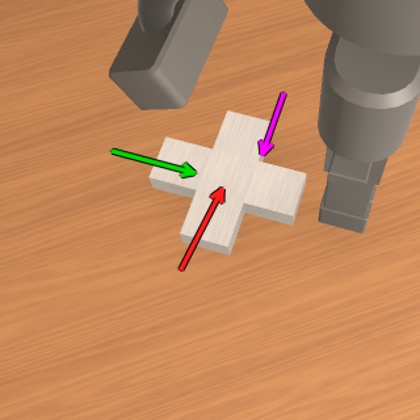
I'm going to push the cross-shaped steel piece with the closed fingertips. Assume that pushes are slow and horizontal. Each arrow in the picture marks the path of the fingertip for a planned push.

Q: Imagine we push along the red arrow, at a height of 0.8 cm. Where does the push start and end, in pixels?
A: From (181, 268) to (221, 189)

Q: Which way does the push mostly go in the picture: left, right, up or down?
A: up

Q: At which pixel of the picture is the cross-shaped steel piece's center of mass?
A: (228, 180)

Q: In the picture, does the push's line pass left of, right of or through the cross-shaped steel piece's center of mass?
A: Through it

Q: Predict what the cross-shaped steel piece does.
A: It slides along with almost no turn.
